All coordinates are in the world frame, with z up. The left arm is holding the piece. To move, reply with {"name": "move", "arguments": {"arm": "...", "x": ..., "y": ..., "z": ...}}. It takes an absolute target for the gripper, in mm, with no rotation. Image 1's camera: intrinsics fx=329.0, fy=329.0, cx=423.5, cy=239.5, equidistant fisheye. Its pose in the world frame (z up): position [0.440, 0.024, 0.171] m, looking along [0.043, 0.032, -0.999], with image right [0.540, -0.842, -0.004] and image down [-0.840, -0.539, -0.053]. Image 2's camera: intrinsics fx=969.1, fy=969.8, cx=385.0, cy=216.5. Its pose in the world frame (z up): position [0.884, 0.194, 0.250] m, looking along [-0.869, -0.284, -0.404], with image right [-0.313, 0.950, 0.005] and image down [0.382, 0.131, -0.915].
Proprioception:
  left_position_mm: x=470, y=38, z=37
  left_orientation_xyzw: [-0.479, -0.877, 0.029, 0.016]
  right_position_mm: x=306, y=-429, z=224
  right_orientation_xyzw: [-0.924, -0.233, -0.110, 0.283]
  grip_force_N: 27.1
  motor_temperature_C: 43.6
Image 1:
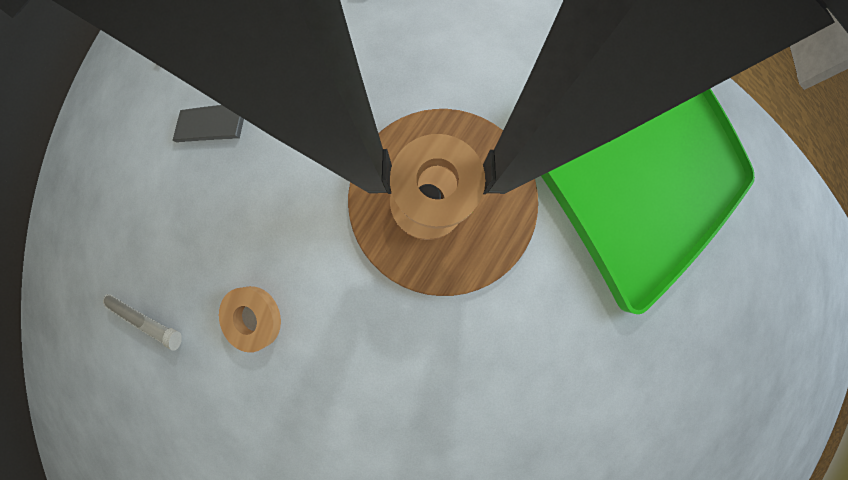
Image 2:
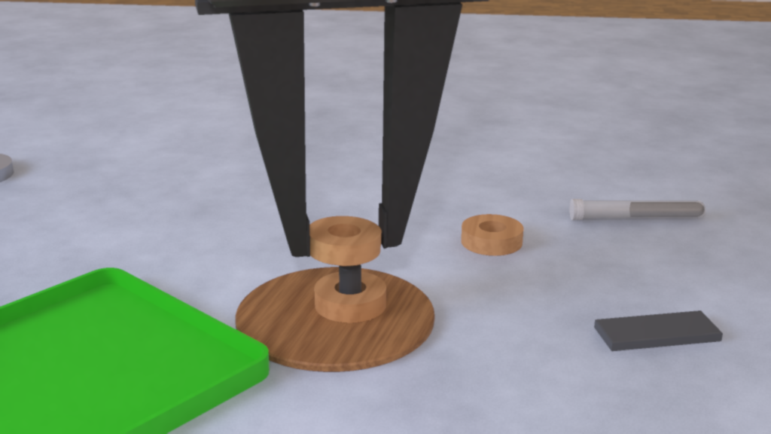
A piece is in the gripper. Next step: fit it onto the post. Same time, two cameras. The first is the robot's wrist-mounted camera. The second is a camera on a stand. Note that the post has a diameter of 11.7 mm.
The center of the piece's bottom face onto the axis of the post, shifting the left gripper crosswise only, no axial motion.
{"name": "move", "arguments": {"arm": "left", "x": 465, "y": 40, "z": 37}}
